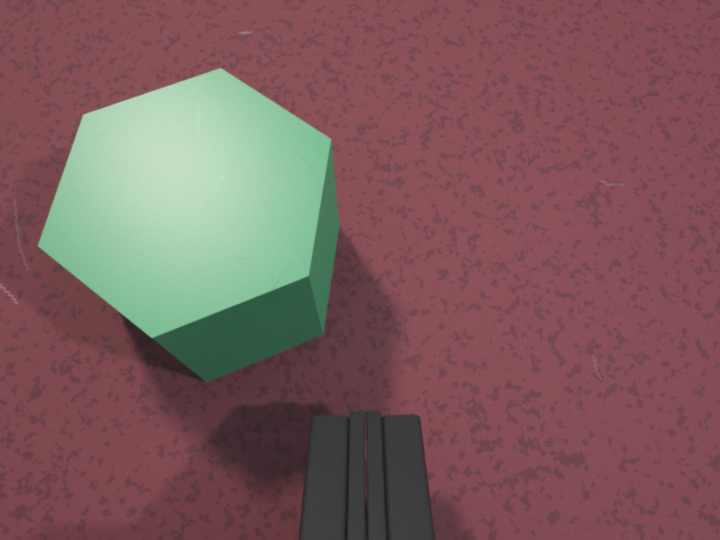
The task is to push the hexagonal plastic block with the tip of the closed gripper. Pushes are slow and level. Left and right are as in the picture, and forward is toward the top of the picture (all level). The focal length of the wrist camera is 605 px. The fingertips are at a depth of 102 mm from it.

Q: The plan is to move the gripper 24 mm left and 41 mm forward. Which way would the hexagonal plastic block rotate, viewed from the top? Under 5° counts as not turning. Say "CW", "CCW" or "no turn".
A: CCW

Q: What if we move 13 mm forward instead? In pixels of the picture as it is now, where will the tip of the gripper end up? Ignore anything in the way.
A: (365, 380)

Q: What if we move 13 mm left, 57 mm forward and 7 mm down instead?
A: (303, 181)
